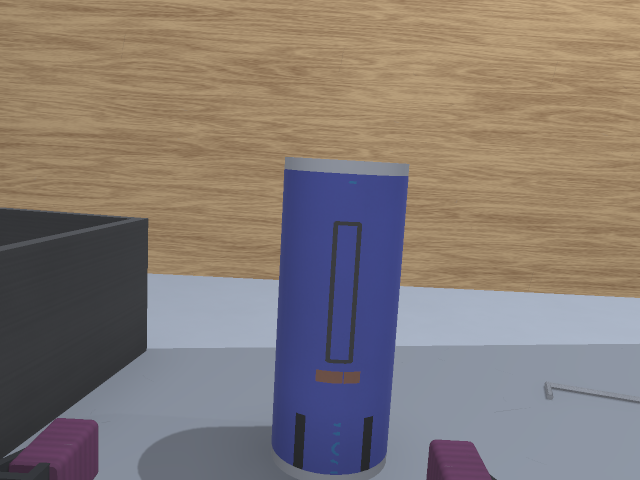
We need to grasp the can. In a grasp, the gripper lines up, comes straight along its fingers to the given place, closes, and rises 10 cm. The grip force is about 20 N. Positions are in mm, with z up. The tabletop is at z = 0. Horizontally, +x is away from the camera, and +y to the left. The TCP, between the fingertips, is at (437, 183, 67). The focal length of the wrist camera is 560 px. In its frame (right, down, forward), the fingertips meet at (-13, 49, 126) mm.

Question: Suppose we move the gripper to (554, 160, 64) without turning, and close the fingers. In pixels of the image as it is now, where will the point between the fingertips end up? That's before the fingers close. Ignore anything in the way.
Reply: (341, 324)

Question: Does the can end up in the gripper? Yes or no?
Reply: Yes

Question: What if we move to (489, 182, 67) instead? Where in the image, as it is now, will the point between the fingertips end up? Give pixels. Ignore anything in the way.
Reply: (282, 371)

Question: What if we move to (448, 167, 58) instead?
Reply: (329, 472)

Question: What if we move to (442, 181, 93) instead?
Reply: (278, 340)

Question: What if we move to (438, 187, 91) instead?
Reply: (248, 351)
